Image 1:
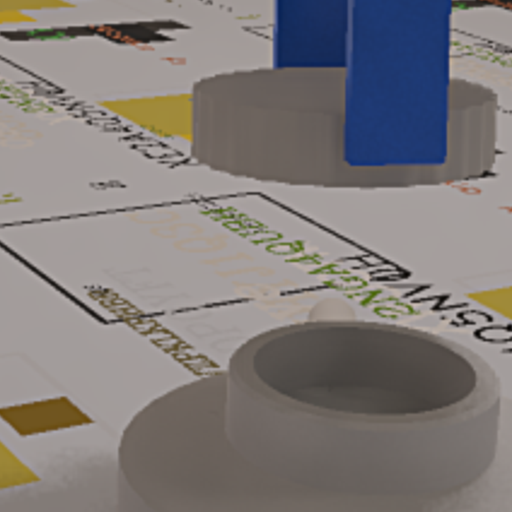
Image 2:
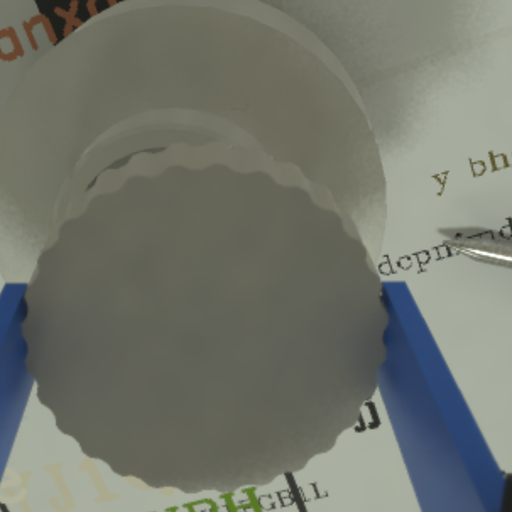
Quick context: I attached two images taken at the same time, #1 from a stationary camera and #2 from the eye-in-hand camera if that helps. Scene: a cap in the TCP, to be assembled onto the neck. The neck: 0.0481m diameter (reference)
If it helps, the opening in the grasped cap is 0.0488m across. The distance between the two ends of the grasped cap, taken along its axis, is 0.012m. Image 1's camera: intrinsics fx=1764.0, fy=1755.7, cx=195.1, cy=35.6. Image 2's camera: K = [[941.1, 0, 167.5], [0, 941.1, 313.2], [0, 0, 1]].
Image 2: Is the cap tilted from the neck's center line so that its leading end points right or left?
left

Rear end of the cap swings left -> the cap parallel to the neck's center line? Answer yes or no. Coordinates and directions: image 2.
yes

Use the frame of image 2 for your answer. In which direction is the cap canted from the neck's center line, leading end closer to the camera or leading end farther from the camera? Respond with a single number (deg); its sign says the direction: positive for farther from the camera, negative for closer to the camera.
2

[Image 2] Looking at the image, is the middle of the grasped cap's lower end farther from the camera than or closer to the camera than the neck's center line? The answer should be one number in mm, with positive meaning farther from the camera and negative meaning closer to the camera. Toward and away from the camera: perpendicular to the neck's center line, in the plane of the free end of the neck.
-6.1

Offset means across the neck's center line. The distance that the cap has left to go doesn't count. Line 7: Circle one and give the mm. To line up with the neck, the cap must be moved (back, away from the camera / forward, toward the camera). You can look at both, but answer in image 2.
Back, away from the camera, 6.1 mm
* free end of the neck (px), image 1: x=364, y=368
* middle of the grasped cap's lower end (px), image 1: x=341, y=156
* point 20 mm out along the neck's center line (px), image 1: x=371, y=261
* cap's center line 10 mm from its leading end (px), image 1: x=343, y=100
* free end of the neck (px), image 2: x=170, y=245
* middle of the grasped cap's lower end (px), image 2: x=203, y=308
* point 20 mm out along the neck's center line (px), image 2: x=157, y=287
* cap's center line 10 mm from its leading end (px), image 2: x=203, y=335
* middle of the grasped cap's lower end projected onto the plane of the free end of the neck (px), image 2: x=218, y=227
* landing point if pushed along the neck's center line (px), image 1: x=330, y=348

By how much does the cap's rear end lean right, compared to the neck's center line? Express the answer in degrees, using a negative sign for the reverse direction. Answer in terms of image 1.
-2

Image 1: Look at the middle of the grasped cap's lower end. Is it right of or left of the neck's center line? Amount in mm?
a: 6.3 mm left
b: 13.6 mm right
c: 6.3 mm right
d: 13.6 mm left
a

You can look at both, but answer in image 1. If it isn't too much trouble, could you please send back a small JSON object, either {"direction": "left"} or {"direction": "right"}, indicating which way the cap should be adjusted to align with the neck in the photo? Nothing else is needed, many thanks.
{"direction": "right"}
